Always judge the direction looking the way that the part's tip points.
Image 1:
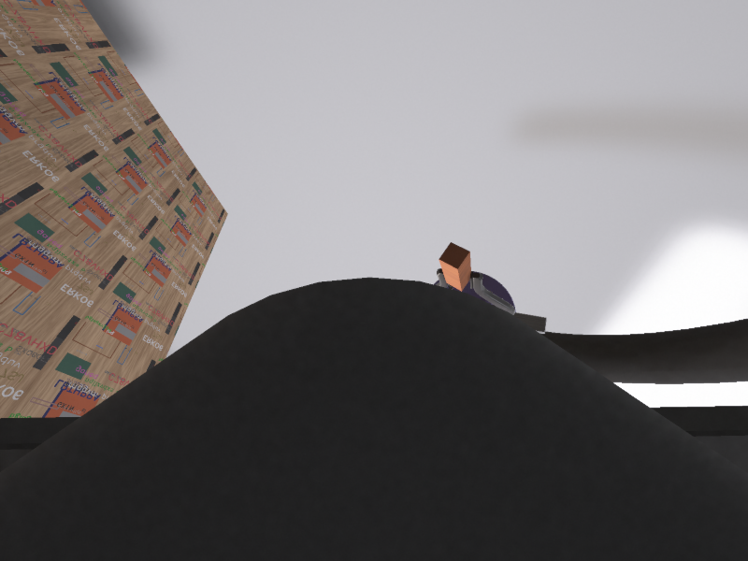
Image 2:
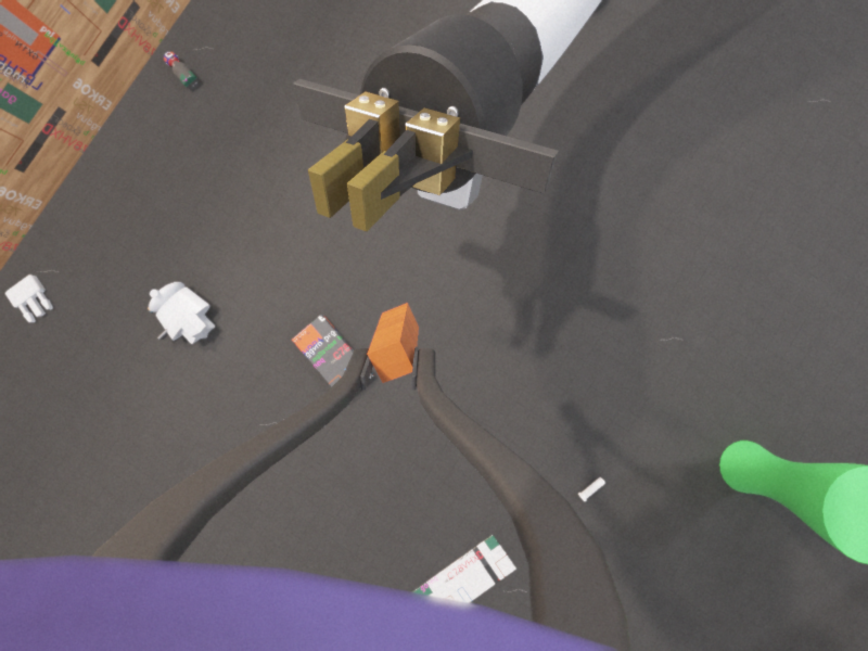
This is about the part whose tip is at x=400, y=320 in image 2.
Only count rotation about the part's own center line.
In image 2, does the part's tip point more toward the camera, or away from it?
away
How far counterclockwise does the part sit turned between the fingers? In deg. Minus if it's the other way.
23
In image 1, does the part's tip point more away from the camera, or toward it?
toward
